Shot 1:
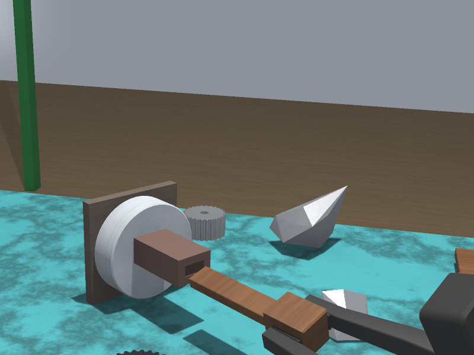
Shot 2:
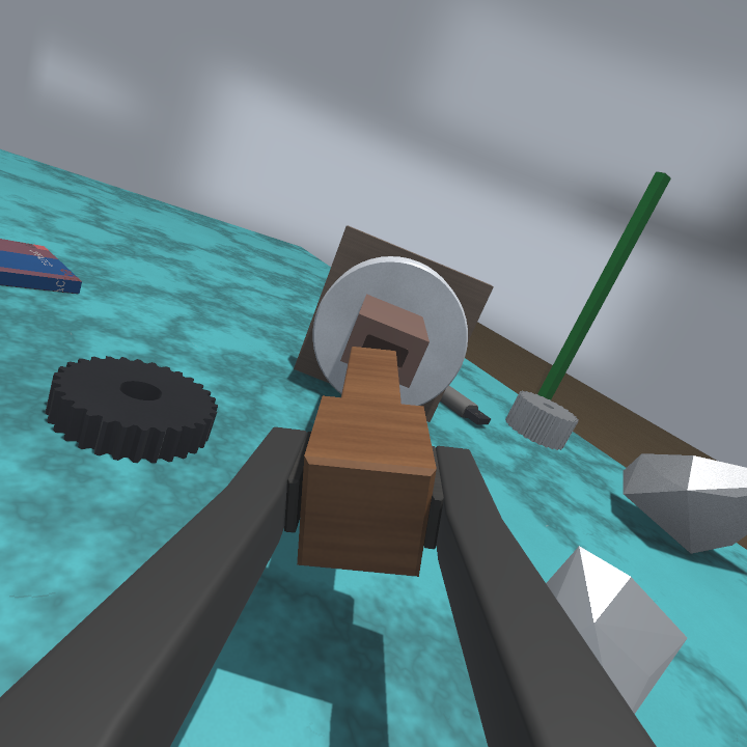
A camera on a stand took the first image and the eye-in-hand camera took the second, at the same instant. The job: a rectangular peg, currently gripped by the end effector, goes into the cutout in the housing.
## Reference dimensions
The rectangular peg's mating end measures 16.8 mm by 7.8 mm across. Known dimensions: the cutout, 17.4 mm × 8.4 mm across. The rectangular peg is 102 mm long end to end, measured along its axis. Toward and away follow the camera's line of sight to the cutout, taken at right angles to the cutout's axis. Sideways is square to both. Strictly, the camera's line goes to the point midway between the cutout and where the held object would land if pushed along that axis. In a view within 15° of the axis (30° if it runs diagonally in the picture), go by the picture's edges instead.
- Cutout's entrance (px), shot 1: (194, 268)
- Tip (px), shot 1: (198, 276)
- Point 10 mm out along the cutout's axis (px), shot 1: (204, 273)
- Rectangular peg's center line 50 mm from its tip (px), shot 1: (252, 303)
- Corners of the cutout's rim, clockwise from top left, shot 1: (185, 266), (204, 259), (204, 270), (185, 277)
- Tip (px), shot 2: (372, 358)
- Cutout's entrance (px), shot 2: (384, 351)
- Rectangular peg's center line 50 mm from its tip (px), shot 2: (369, 411)
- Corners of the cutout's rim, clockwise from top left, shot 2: (367, 333), (409, 350), (401, 369), (359, 353)
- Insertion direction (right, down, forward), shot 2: [0.04, -0.29, 0.96]
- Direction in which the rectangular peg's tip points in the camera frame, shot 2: [0.01, -0.32, 0.95]
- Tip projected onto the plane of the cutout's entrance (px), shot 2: (373, 353)
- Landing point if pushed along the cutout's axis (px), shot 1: (190, 272)
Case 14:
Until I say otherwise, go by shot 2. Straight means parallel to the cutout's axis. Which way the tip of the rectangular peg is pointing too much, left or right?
It points too much to the left.
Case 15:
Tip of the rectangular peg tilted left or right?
Left
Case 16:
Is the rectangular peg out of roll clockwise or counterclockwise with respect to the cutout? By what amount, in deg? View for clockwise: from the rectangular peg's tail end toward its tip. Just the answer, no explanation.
Counterclockwise, 15.7°
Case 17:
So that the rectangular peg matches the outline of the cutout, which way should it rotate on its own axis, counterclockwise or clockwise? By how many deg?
Clockwise, 15.7°
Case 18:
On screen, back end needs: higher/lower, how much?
Higher, 1.7°
